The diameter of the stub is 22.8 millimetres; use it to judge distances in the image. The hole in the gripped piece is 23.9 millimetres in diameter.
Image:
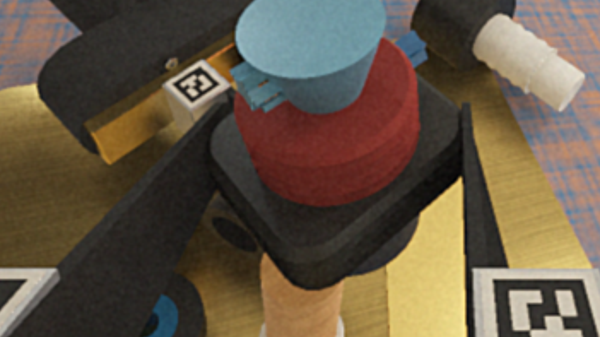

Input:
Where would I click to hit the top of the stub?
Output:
[303, 264]
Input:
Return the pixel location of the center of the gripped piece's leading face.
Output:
[354, 211]
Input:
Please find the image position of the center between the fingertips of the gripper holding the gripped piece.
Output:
[348, 119]
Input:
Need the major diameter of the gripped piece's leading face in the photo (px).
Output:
138 px
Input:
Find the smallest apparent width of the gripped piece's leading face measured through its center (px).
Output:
118 px
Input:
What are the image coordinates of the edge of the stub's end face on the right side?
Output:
[345, 265]
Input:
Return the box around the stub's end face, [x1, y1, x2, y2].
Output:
[260, 225, 345, 307]
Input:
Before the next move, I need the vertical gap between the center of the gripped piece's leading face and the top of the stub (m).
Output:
0.021 m
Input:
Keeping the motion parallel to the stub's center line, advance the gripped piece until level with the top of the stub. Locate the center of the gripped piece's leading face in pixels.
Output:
[349, 248]
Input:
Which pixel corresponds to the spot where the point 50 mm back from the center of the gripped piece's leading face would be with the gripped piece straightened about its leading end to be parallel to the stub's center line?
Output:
[371, 86]
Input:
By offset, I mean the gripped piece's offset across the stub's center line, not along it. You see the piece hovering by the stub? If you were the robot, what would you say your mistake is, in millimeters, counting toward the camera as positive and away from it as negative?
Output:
-5 mm
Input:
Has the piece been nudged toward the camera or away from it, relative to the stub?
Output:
Away from it
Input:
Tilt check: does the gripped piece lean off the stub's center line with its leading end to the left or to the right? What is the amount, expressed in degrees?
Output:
right, 10°
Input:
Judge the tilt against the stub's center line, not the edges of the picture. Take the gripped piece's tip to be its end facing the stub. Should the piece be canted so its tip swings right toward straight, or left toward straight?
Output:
Left
